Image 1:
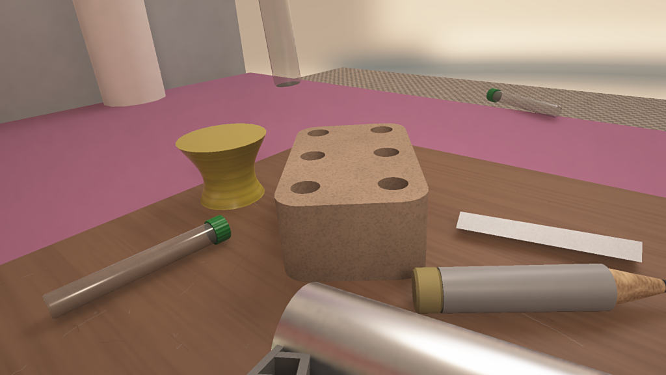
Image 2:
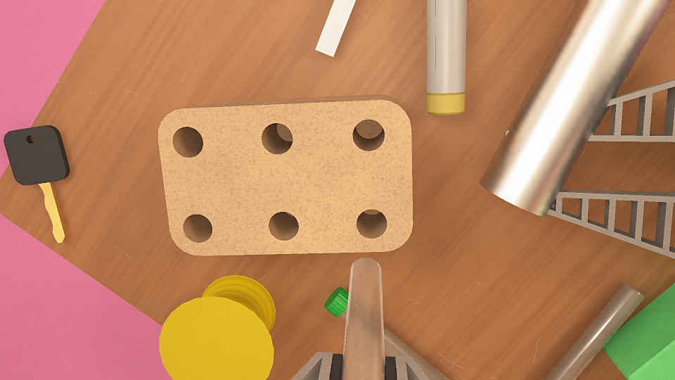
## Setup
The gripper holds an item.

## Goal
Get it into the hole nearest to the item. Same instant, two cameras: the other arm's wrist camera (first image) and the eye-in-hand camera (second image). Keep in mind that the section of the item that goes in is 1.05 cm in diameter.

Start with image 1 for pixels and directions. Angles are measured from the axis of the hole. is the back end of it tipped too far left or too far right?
left

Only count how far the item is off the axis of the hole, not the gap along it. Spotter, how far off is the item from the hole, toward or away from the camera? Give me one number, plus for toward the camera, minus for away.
-2.3 mm

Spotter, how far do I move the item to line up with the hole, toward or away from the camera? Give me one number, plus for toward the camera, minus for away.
+2.3 mm
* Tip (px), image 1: (288, 84)
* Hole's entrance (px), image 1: (305, 187)
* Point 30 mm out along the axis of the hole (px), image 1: (298, 118)
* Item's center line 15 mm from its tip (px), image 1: (281, 43)
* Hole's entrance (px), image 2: (371, 223)
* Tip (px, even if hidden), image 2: (366, 270)
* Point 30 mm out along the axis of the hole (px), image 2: (371, 248)
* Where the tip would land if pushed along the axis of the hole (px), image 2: (367, 230)
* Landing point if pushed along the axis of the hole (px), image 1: (299, 185)
